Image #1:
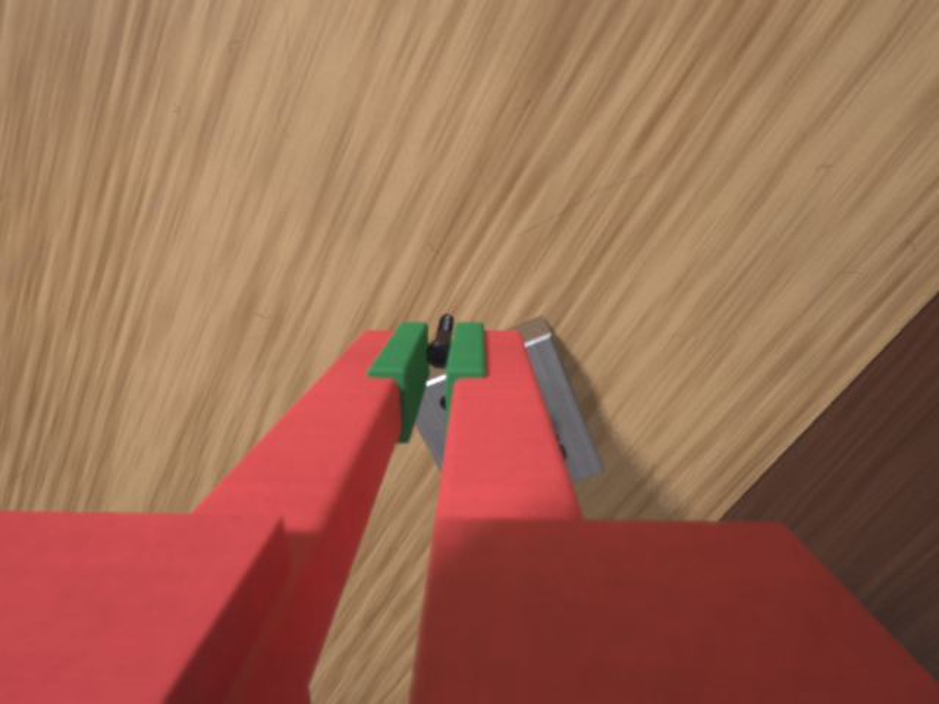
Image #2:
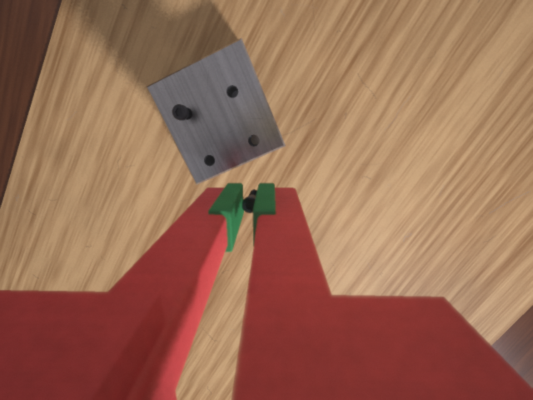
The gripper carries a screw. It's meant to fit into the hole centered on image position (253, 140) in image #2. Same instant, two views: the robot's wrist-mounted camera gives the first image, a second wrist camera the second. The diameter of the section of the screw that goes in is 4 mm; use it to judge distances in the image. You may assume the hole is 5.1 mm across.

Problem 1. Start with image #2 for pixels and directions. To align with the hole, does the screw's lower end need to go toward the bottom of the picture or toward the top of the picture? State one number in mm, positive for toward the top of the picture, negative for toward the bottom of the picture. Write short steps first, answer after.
Leading end at x=254, y=193, hole at x=253, y=140
Gap along the axis ≈ 0.2 mm
Pushed straight in, it lands at x=254, y=193
Its miss has a component of 52.5 px toward the bottom of the picture
Scale that way ≈ 2.19 px/mm
Offset = 52.5 / 2.19 = 24.0 mm
Answer: 24.0

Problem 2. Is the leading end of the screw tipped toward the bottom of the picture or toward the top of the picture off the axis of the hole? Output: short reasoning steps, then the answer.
Leading end at x=254, y=193
20 mm back along its center line: x=250, y=203
If it were straight, that would be at x=250, y=205
The difference has a component of 2.3 px toward the top of the picture
At about 2.47 px/mm, that's 2.3 / 2.47 = 0.9 mm
Its tail end leans asin(0.9 / 20) = 3° that way, so its leading end points toward the bottom of the picture
Answer: down

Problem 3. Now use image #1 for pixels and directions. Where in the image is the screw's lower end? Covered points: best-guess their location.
x=447, y=320

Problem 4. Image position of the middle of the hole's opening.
x=448, y=402

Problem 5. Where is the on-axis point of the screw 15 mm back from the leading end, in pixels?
x=442, y=342

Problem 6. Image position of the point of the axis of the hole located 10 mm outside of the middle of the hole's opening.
x=446, y=420

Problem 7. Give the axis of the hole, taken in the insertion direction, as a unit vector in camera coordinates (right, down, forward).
[0.03, -0.33, 0.94]

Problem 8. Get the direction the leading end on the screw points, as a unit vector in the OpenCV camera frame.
[0.02, -0.37, 0.93]

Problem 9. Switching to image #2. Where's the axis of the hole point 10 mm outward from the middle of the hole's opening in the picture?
x=251, y=141

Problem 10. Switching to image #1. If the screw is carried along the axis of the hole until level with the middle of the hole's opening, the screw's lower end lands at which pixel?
x=447, y=320
